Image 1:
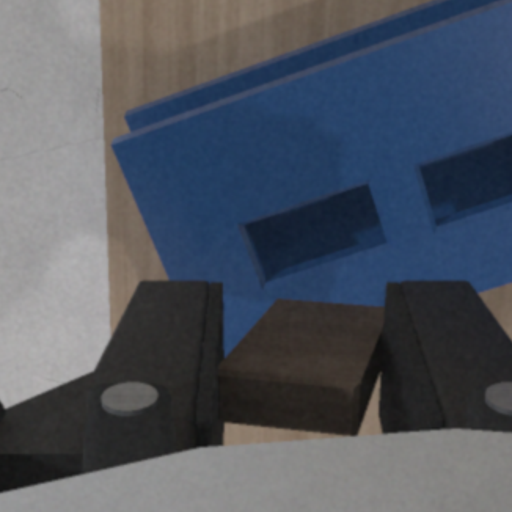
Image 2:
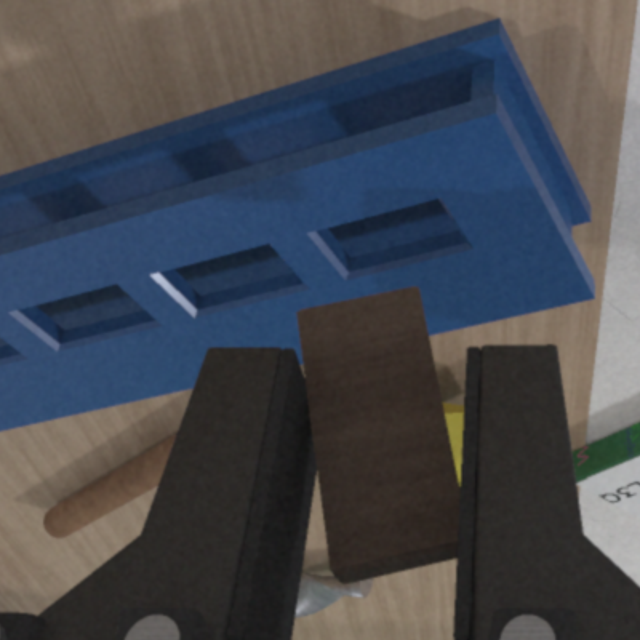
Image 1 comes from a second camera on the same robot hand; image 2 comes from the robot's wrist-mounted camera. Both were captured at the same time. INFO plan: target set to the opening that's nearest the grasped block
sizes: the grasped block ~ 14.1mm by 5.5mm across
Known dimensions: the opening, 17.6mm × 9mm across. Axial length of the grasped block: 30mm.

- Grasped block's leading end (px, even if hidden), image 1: (333, 323)
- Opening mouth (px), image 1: (316, 236)
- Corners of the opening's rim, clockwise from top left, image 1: (243, 227), (368, 185), (388, 244), (265, 284)
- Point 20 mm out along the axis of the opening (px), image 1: (325, 298)
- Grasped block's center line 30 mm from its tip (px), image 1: (284, 404)
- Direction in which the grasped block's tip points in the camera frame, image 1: [0.23, -0.26, 0.94]
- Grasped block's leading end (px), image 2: (360, 306)
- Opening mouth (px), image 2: (390, 241)
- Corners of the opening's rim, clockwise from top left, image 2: (314, 235), (437, 202), (466, 247), (347, 276)
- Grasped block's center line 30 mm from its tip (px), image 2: (404, 565)
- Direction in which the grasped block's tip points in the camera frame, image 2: [-0.22, -0.84, 0.50]
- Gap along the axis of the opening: 15.0 mm
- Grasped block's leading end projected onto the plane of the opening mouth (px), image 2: (374, 211)
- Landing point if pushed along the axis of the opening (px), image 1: (325, 274)

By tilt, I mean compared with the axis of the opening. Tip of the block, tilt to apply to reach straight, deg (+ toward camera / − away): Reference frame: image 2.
-8°

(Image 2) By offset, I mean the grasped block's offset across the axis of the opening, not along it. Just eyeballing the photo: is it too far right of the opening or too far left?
It's too far left.

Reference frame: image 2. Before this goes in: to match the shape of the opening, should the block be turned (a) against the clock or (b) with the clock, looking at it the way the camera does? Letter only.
a

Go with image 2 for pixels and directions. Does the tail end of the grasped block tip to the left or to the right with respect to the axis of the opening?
Right

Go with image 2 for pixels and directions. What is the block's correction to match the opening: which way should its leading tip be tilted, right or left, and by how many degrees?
Right, 15 degrees

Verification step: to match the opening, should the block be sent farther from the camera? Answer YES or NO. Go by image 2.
YES

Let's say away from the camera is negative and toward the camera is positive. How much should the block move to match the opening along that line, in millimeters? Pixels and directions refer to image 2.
-5.3 mm

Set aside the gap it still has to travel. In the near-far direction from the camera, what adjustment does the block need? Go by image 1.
Move it nearer the camera.

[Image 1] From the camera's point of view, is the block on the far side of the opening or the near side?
The far side
